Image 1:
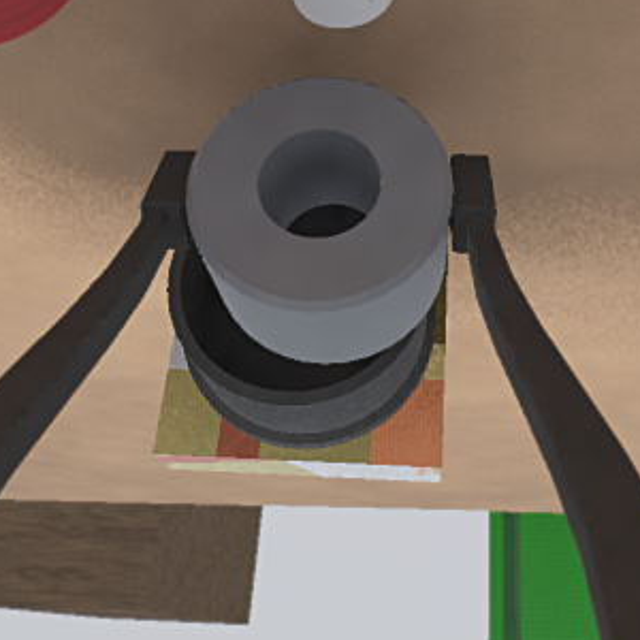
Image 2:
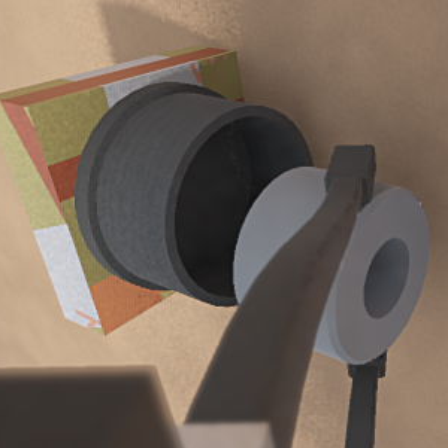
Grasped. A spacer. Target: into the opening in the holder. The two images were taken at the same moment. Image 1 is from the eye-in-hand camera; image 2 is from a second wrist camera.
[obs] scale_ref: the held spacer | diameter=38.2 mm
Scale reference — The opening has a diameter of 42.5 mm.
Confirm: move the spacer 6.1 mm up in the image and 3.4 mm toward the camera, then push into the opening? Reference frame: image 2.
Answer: Yes. It's already straight, so go ahead.
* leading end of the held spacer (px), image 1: x=331, y=251
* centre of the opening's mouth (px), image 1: x=298, y=274
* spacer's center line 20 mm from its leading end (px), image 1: x=321, y=196
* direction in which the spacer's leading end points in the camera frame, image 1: [-0.01, 0.48, 0.88]
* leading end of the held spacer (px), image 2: x=296, y=250
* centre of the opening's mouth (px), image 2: x=250, y=208
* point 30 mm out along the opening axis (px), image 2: x=357, y=239
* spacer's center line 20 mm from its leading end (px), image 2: x=370, y=272
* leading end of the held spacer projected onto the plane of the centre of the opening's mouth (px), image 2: x=252, y=236
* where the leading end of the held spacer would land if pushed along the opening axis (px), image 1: x=336, y=280
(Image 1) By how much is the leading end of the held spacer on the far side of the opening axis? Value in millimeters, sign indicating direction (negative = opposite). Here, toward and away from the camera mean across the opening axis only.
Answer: -2.8
